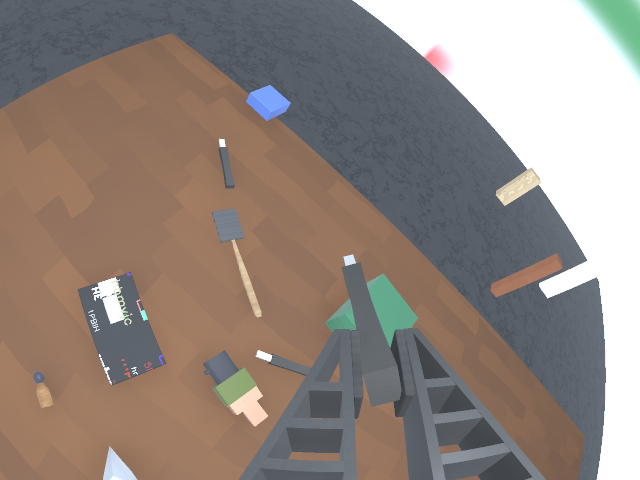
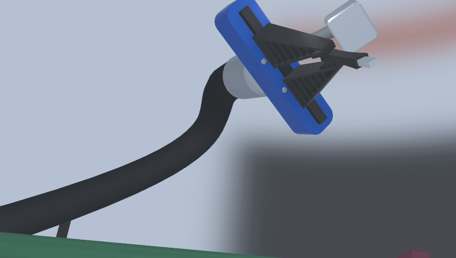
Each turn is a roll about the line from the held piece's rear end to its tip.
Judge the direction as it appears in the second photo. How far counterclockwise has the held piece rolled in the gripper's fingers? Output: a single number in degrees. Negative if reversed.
-15.2
